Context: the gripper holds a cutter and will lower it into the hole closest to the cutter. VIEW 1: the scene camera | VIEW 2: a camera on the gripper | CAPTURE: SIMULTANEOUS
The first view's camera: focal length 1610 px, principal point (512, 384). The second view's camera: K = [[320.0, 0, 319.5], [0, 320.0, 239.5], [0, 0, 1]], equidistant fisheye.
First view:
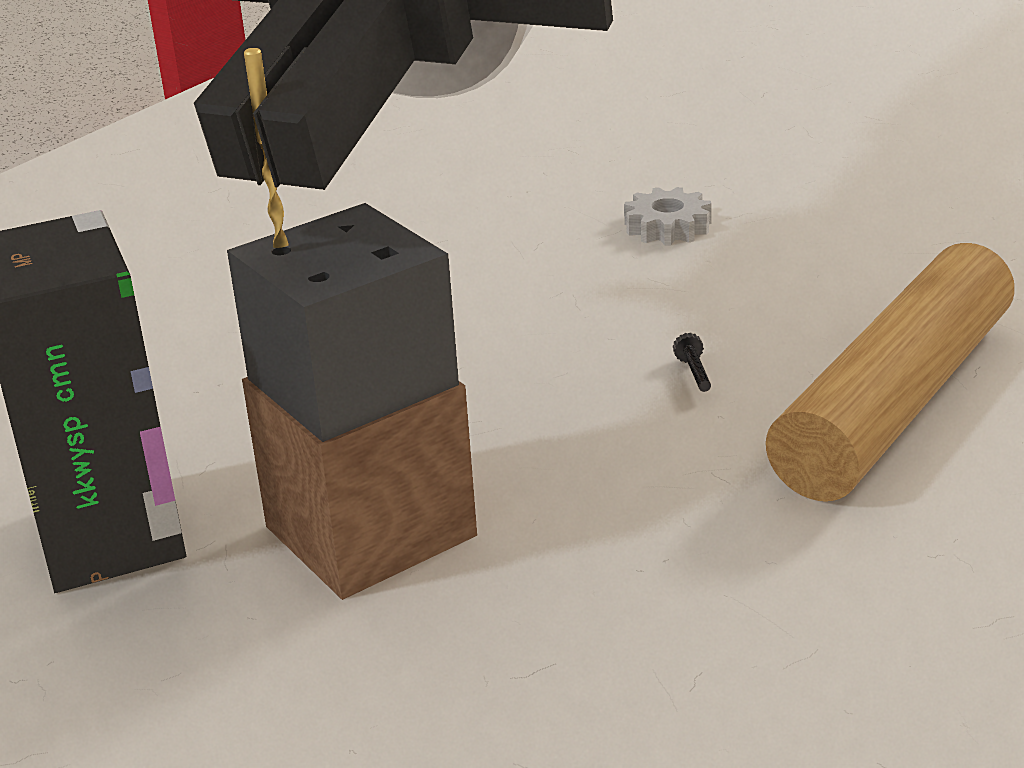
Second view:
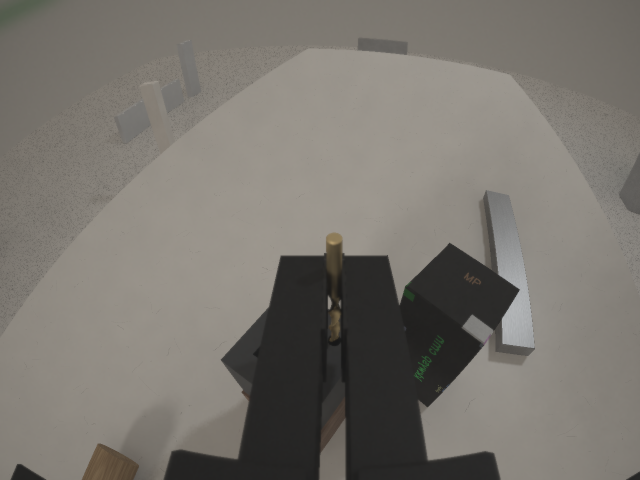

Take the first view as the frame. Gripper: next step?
It's lined up and straight, so slide it straight in.
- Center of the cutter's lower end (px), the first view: (280, 245)
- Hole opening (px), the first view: (281, 250)
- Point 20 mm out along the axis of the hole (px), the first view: (270, 177)
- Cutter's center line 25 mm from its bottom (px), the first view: (267, 153)
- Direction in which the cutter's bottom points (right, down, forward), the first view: [0.05, 0.85, 0.53]
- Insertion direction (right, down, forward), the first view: [0.05, 0.85, 0.53]
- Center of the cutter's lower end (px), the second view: (334, 338)
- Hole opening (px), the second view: (334, 340)
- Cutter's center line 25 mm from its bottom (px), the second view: (334, 299)
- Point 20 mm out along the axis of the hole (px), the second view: (334, 311)
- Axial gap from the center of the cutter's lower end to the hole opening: 1.4 mm
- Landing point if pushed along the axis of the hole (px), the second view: (334, 339)
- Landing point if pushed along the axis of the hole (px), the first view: (281, 250)
